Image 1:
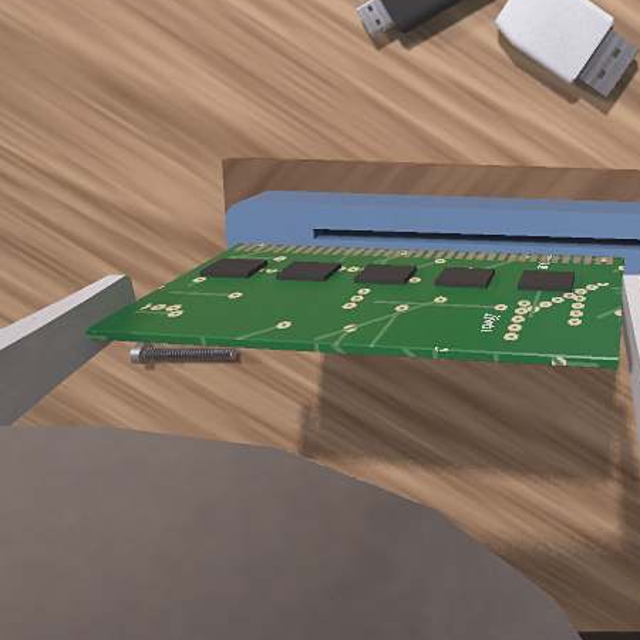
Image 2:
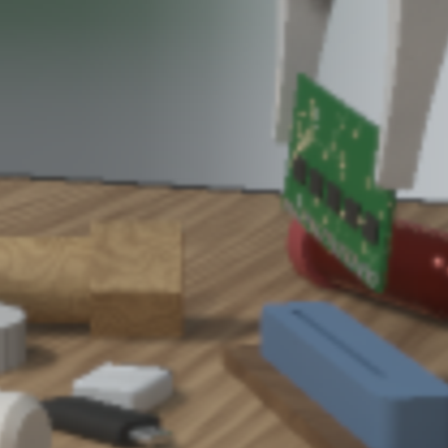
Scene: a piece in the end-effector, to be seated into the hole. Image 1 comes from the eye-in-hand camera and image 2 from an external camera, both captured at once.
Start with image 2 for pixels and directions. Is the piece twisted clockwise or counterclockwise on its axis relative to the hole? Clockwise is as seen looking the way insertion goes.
Counterclockwise

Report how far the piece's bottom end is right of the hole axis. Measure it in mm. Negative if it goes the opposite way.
-2.2

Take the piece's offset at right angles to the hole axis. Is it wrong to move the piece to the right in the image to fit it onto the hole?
No

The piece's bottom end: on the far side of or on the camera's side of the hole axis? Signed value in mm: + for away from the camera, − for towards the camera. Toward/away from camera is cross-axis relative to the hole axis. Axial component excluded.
-7.1

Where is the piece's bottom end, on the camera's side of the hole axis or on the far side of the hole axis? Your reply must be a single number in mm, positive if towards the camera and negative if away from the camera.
+7.1

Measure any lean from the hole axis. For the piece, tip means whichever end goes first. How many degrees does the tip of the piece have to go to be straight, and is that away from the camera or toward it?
4°, toward the camera

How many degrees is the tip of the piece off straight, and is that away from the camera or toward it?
4°, away from the camera

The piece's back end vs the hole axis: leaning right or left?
Right

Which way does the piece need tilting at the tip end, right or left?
Right
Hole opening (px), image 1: (477, 239)
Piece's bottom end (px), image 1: (425, 253)
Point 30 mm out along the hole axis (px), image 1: (451, 285)
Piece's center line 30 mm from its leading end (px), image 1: (354, 332)
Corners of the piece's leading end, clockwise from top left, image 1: (247, 243), (615, 256), (615, 264), (248, 250)
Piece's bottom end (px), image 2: (329, 248)
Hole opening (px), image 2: (336, 341)
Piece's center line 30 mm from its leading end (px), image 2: (345, 125)
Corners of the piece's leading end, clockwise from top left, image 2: (283, 209), (289, 209), (381, 291), (374, 291)
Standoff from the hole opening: 24.4 mm
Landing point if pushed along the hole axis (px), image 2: (327, 347)
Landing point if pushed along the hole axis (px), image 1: (451, 221)

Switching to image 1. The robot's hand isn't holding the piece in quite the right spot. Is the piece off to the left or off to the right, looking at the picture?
It's off to the left.

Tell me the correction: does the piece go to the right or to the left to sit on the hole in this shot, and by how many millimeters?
To the right, 6.1 millimeters
